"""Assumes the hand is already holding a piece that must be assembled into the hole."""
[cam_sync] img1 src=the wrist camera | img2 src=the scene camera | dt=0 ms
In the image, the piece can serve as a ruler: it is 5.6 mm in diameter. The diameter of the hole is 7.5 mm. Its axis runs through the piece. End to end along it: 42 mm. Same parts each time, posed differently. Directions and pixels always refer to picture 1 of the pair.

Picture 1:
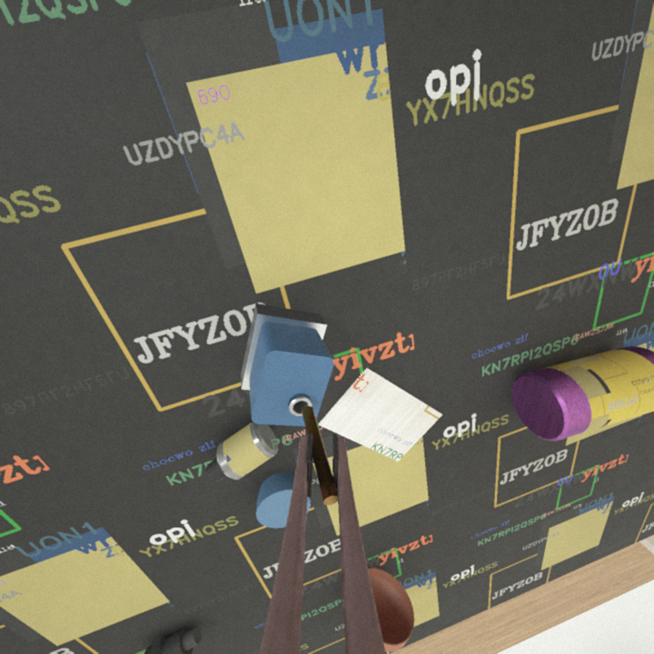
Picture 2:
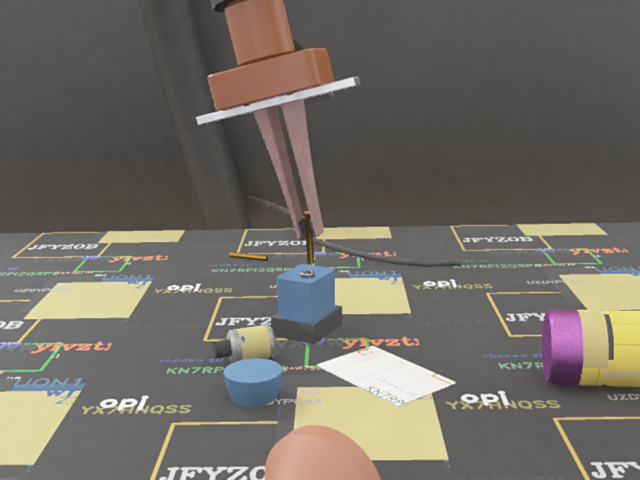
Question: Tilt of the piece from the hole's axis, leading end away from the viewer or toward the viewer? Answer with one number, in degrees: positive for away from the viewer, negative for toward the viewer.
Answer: -7.6
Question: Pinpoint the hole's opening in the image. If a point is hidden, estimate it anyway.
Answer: (300, 407)
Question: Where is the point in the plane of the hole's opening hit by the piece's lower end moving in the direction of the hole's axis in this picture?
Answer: (304, 401)

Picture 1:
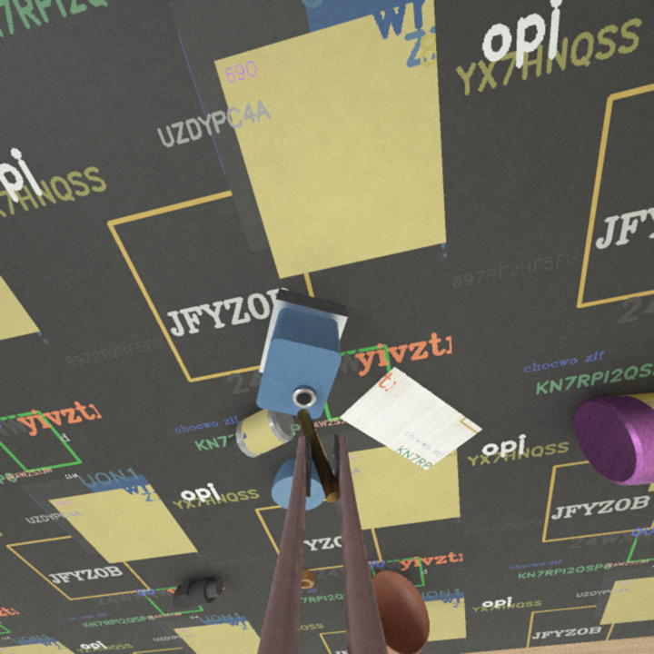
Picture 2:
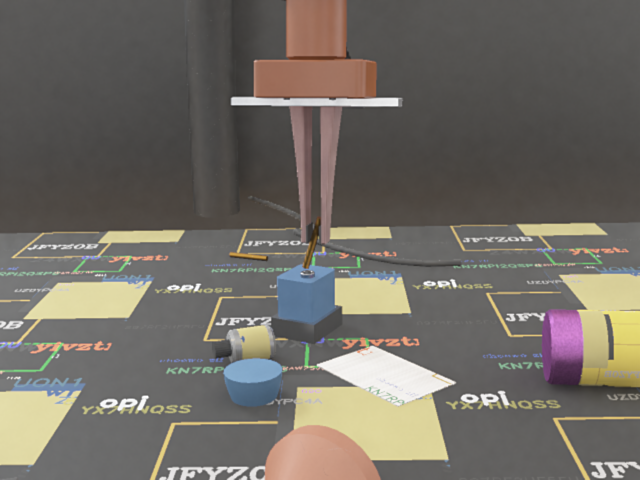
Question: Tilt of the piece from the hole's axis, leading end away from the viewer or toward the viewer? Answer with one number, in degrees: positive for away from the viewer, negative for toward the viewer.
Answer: -0.1
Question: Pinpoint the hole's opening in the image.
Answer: (304, 399)
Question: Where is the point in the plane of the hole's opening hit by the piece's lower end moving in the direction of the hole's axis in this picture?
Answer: (303, 405)

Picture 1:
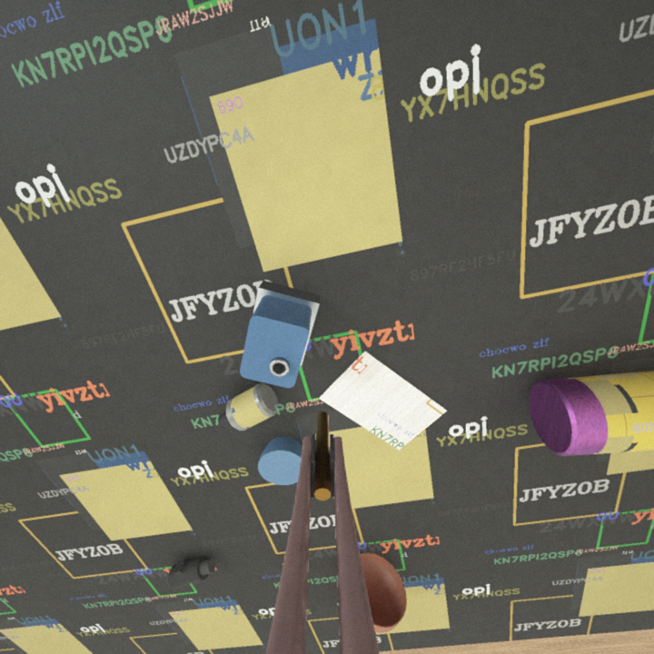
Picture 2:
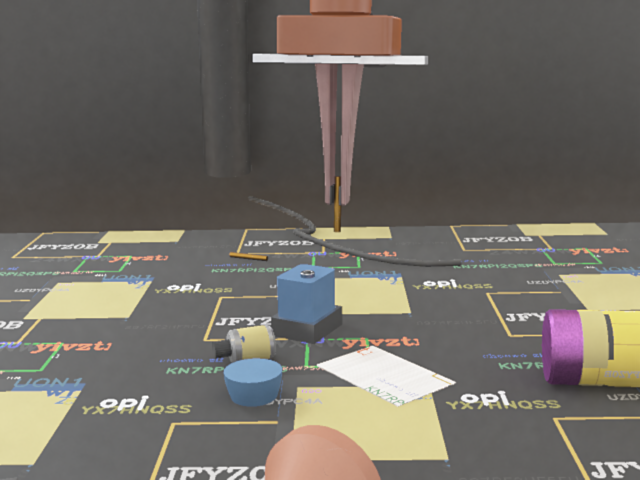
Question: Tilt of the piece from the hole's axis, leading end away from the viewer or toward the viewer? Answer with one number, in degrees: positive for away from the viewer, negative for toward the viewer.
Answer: 3.5
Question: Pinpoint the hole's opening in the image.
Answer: (279, 368)
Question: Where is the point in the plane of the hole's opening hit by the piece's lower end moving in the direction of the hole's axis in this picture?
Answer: (323, 374)

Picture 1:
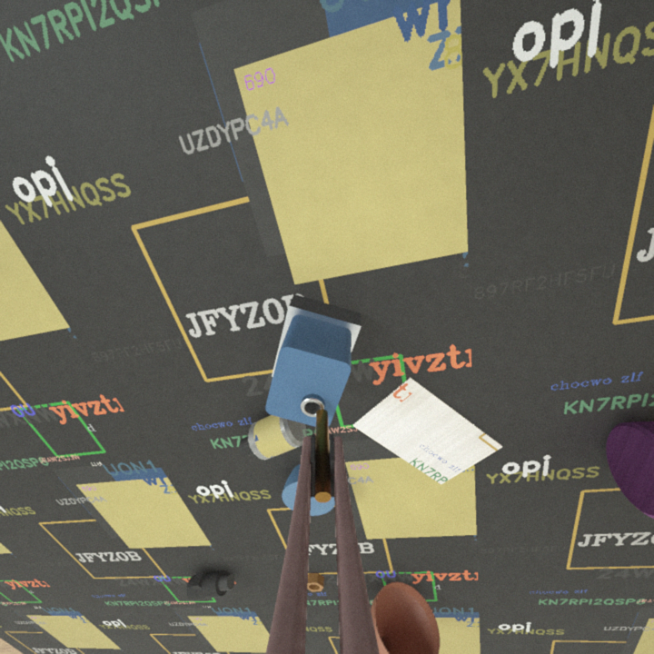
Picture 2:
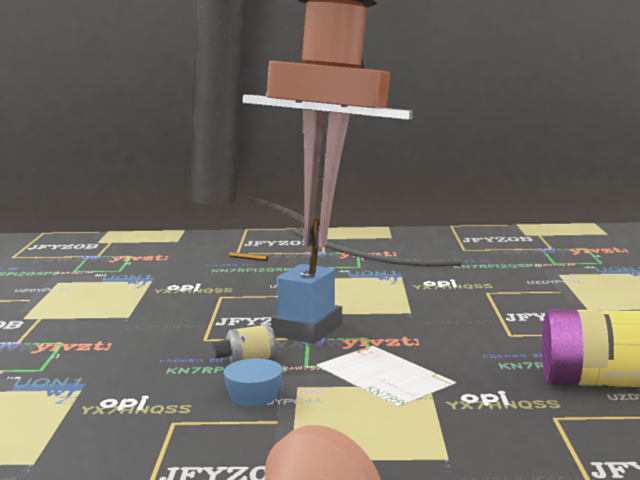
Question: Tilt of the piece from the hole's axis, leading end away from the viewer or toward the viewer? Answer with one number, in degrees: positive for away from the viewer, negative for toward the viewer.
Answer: 2.5
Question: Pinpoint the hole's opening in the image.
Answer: (312, 408)
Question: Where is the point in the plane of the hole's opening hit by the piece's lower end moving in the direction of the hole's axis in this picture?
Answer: (322, 413)
